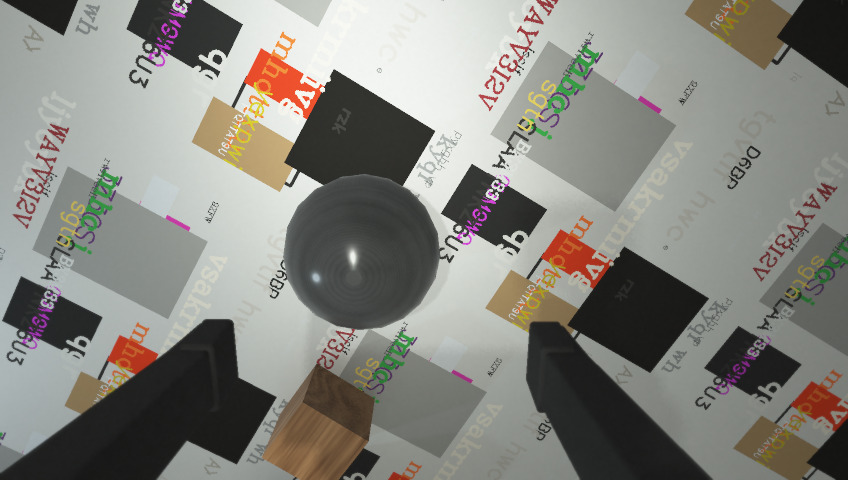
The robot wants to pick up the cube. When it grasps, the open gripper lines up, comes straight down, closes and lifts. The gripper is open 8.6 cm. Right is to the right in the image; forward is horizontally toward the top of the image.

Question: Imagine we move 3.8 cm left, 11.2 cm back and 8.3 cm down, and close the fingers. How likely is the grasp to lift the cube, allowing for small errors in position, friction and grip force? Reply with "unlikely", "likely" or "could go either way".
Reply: unlikely
